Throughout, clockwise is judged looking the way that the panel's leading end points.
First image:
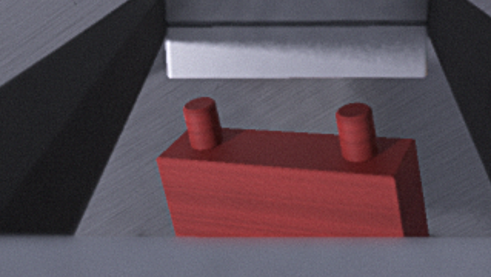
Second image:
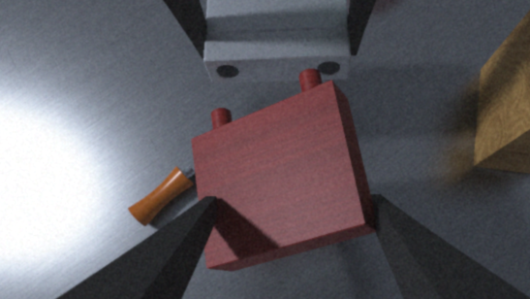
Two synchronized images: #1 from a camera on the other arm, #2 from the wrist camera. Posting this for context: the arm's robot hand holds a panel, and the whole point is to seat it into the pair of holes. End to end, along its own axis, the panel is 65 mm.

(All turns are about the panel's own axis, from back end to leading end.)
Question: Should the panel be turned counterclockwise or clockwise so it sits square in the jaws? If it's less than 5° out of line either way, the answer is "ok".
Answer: Clockwise

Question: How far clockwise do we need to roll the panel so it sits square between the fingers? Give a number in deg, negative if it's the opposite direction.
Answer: 26

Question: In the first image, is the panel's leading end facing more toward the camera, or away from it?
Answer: Toward
